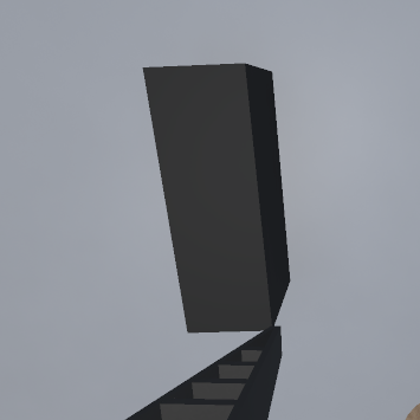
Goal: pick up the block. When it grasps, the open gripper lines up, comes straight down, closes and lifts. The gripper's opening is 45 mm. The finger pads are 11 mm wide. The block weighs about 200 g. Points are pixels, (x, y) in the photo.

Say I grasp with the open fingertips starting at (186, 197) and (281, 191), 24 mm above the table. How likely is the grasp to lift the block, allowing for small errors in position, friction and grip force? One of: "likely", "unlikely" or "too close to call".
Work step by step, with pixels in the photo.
Way in: clear.
The fingers overlap it by 30 mm from their tips.
Width at the pads: 38 mm
Once gripped, the pads press on it head-on.
Weight: about 200 g
Center of mass: (231, 196), 1 mm horizontally from the middle of where it's gripped
The pads can hold that.
Answer: likely
